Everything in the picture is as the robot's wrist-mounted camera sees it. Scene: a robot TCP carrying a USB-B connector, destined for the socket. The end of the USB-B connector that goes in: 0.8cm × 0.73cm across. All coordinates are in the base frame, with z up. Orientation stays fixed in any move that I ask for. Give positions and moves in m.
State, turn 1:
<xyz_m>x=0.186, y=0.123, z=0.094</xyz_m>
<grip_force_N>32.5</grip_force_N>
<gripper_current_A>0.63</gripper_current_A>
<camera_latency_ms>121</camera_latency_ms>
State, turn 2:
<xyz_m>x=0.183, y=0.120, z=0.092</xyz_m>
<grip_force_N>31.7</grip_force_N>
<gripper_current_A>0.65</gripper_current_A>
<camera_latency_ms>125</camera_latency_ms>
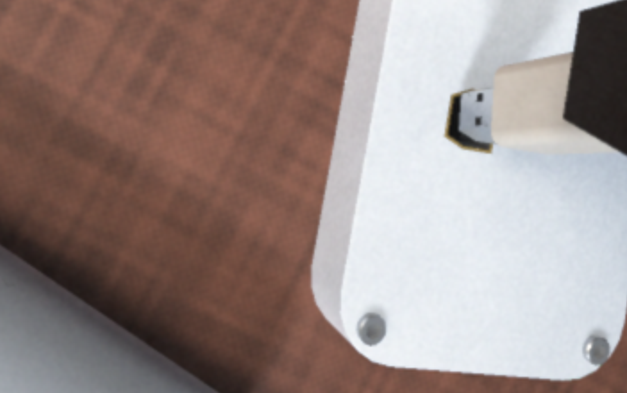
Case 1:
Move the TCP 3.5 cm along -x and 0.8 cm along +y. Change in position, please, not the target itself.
x=-0.035, y=0.008, z=0.000
